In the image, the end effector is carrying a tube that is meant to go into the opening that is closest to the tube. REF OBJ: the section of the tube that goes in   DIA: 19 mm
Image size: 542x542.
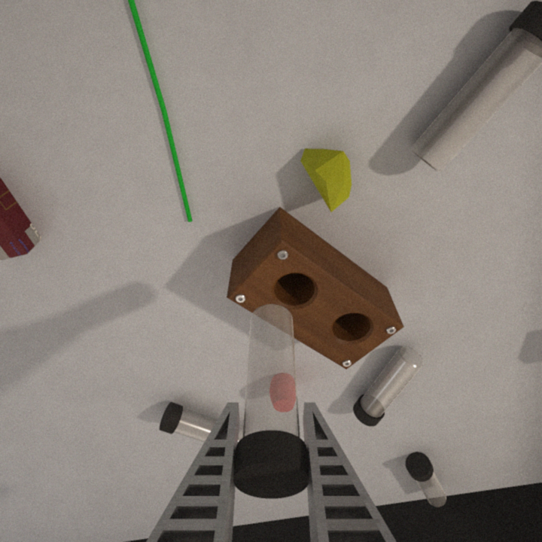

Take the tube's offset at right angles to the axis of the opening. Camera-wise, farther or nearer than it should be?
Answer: Nearer

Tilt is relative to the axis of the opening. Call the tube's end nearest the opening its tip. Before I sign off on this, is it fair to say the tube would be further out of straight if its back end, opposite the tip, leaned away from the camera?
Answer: Yes

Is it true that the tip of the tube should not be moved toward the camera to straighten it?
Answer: Yes

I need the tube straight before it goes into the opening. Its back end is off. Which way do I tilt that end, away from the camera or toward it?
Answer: Toward the camera.

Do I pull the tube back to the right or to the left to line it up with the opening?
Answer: right
